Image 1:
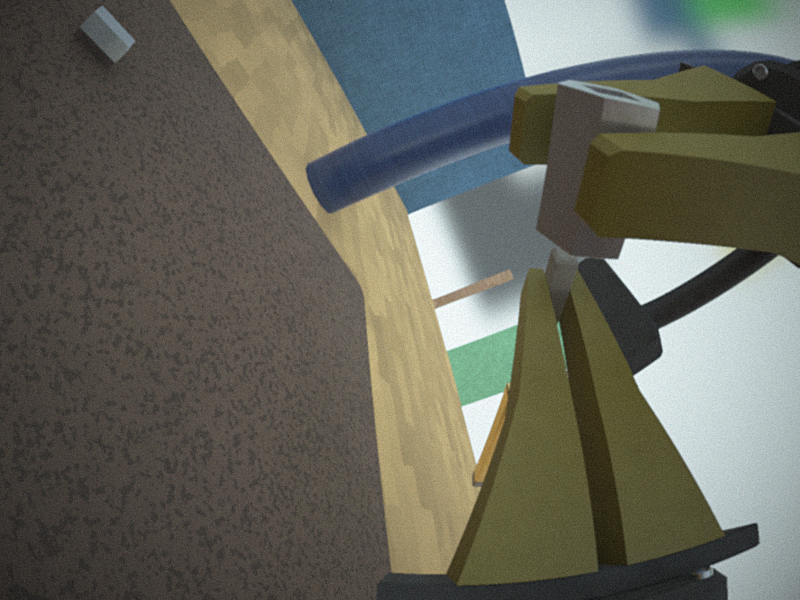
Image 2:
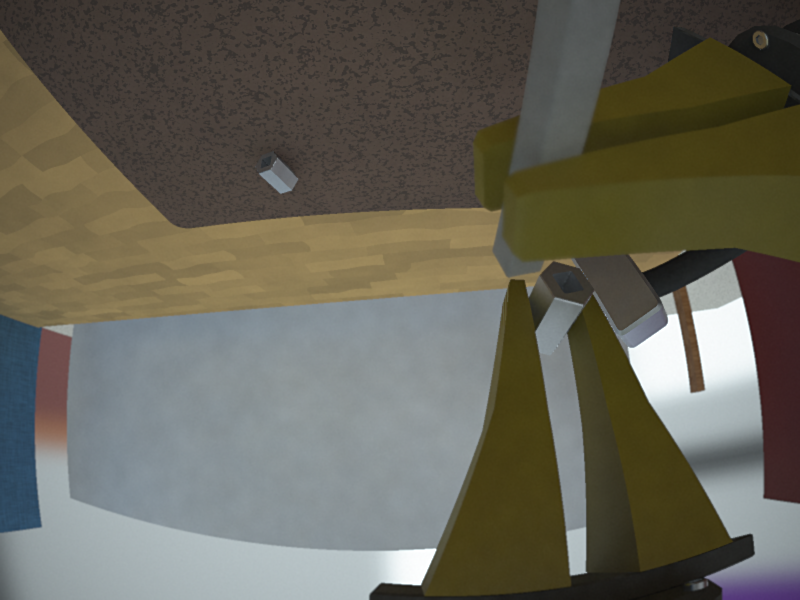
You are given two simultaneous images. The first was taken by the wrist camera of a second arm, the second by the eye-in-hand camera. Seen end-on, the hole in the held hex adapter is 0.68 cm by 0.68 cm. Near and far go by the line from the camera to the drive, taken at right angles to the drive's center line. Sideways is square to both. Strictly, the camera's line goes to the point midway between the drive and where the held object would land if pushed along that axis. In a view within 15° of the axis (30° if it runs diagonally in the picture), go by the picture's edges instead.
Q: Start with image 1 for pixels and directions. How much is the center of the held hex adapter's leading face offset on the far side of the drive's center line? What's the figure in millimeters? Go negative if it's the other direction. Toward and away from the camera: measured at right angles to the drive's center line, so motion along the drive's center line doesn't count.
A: -29.6
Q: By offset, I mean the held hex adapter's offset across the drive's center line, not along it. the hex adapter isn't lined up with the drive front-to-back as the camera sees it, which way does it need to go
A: back, away from the camera
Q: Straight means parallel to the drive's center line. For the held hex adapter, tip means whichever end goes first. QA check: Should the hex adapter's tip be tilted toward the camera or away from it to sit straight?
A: The tip should be tilted 3.7° away from the camera.
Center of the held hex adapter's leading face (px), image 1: (581, 234)
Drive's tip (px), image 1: (565, 253)
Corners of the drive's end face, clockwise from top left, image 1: (554, 247), (572, 248), (577, 260), (559, 259)
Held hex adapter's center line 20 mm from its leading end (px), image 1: (607, 112)
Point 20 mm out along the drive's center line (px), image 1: (584, 185)
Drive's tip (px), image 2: (515, 264)
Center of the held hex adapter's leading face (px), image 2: (568, 282)
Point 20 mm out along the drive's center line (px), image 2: (492, 331)
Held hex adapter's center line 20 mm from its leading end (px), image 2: (542, 327)
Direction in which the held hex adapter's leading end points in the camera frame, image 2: [0.06, -0.63, -0.77]
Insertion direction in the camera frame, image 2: [-0.01, -0.62, -0.79]
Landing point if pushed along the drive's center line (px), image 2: (602, 206)
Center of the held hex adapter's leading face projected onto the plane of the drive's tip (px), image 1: (547, 335)
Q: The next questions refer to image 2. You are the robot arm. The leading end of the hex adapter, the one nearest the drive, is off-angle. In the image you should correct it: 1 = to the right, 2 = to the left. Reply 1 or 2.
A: 2
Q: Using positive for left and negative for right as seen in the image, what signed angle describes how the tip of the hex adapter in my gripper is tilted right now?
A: -2.6°
